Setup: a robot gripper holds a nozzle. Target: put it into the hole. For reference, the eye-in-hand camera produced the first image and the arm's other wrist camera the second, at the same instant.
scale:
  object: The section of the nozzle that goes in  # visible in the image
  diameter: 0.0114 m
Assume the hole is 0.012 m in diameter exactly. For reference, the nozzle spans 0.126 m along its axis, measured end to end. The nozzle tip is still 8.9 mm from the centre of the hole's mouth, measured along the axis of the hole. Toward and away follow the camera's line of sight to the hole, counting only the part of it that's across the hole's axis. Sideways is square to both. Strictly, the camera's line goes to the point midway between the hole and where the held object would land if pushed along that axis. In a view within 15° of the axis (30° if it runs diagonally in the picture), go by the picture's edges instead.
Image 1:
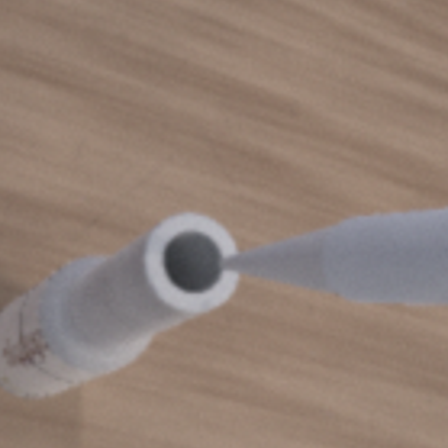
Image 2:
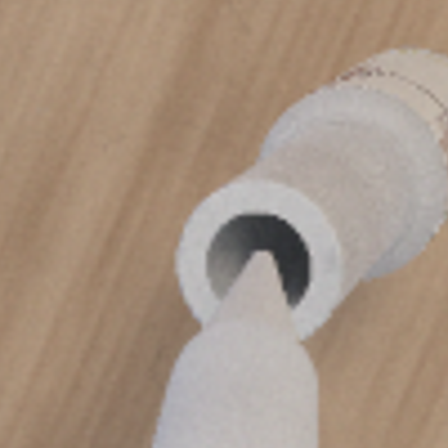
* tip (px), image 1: (224, 263)
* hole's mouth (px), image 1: (193, 262)
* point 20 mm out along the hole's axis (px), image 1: (233, 240)
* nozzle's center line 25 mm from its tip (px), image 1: (281, 261)
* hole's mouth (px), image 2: (258, 266)
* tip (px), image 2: (262, 260)
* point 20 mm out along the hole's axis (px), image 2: (218, 302)
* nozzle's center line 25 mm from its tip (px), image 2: (254, 315)
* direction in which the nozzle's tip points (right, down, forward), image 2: [0.04, 0.01, 1.00]
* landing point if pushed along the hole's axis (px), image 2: (278, 246)
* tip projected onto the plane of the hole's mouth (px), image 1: (207, 272)
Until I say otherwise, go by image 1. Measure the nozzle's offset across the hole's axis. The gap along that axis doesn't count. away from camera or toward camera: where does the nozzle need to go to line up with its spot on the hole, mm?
toward camera, 1.5 mm
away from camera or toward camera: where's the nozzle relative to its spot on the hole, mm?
away from camera, 1.5 mm
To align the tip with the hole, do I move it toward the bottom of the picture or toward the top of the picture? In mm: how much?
2.9 mm up
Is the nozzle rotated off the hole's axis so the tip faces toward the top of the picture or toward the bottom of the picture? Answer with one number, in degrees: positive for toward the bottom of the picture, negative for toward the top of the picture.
-9
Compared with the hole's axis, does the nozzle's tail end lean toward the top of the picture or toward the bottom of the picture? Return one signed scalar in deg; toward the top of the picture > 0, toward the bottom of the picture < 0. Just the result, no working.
-9
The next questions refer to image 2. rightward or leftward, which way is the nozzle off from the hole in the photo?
rightward
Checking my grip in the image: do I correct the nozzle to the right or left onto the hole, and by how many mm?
Left, 2.3 mm
